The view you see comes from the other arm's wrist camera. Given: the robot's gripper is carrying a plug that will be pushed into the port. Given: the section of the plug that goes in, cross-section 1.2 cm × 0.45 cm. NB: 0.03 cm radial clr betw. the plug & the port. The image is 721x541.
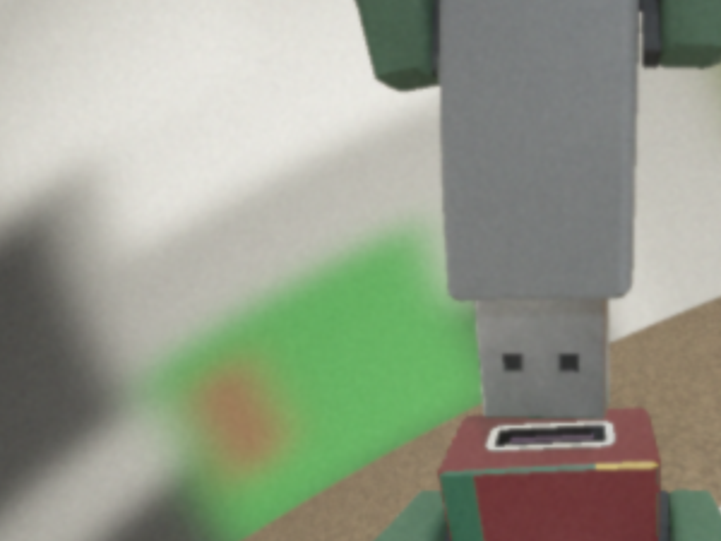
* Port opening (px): x=550, y=435
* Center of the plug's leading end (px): x=547, y=410
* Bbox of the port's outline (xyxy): [493, 424, 606, 447]
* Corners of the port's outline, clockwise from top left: x=499, y=429, x=605, y=424, x=606, y=442, x=493, y=447
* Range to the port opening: 6.7 cm
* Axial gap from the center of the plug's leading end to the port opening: 0.55 cm
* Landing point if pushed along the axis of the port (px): x=550, y=459
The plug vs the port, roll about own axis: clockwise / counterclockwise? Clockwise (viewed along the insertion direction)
Clockwise
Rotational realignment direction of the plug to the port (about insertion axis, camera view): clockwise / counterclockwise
counterclockwise
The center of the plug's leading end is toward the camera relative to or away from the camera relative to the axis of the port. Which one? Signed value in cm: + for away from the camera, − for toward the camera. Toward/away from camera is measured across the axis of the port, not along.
-0.63
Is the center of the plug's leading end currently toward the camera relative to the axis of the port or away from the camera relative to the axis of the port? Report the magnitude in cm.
Toward, 0.63 cm
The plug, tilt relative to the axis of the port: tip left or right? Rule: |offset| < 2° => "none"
none
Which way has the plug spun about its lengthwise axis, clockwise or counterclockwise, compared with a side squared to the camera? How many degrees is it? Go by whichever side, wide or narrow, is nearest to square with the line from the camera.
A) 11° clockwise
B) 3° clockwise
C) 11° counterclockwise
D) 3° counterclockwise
A
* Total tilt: 1°
